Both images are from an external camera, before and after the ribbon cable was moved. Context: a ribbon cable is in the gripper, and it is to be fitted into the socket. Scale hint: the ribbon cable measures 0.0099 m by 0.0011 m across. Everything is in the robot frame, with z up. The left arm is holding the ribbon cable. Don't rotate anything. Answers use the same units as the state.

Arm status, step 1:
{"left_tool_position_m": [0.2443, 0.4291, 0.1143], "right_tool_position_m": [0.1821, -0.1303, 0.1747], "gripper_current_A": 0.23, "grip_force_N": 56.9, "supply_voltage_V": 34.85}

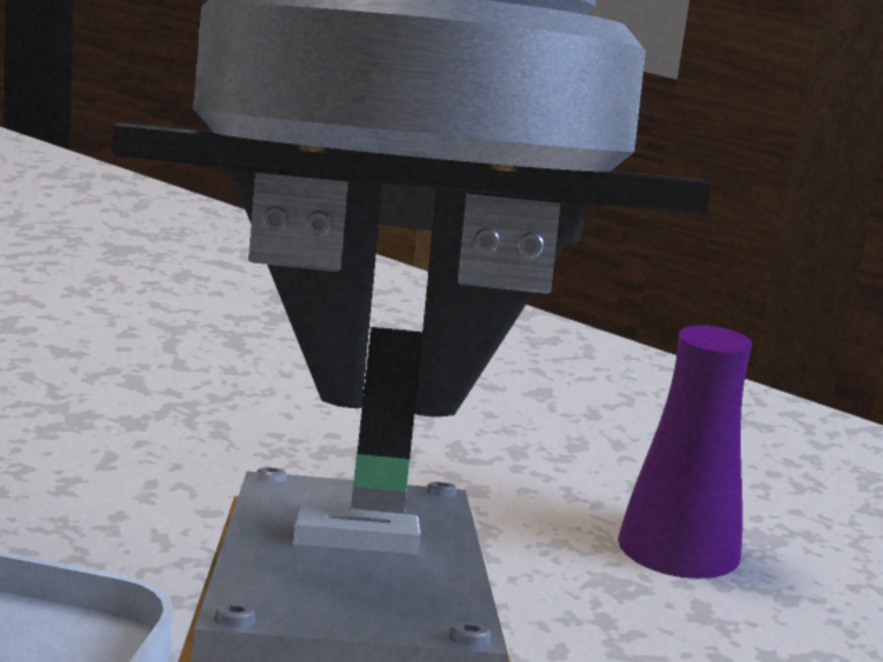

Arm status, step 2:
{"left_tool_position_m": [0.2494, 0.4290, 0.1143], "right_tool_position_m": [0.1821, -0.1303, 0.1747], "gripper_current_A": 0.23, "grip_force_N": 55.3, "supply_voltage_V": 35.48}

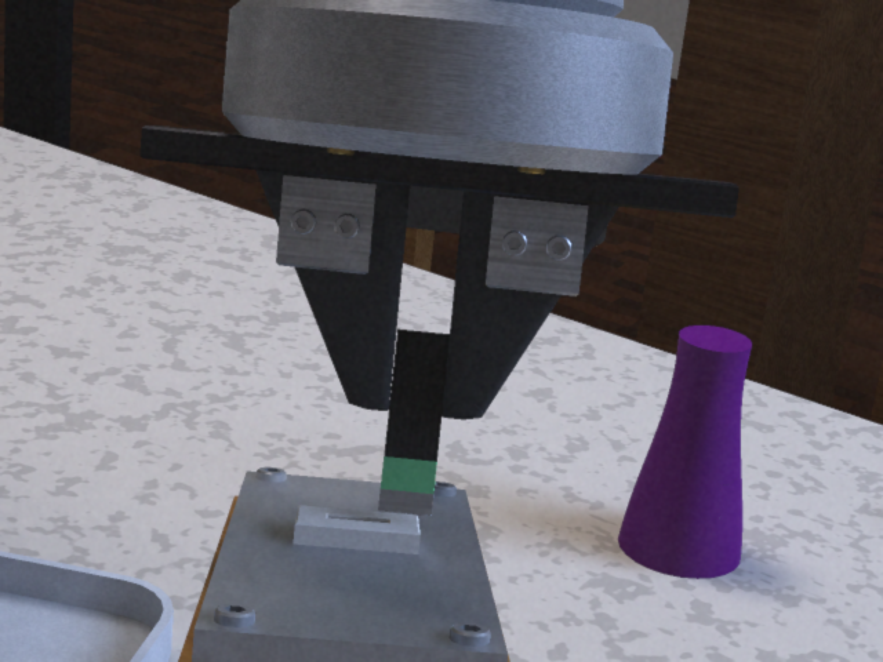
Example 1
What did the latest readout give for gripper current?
0.23 A
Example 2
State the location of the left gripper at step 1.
[0.2443, 0.4291, 0.1143]
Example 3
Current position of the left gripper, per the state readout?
[0.2494, 0.4290, 0.1143]
